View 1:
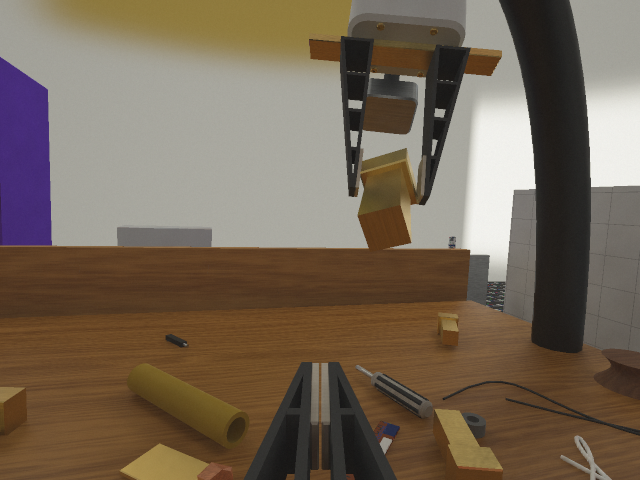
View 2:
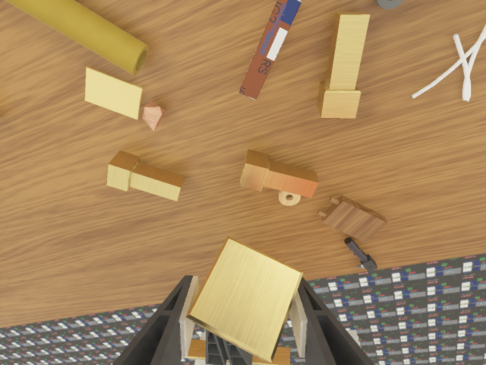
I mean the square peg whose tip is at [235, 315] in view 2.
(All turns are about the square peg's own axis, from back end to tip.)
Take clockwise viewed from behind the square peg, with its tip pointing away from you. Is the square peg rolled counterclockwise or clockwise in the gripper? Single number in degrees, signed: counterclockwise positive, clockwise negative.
-25
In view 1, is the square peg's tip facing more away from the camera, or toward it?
toward
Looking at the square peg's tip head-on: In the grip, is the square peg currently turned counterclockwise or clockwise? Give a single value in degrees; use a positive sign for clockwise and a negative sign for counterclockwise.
-25
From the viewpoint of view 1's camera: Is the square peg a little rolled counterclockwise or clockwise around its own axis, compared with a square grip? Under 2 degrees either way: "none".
counterclockwise
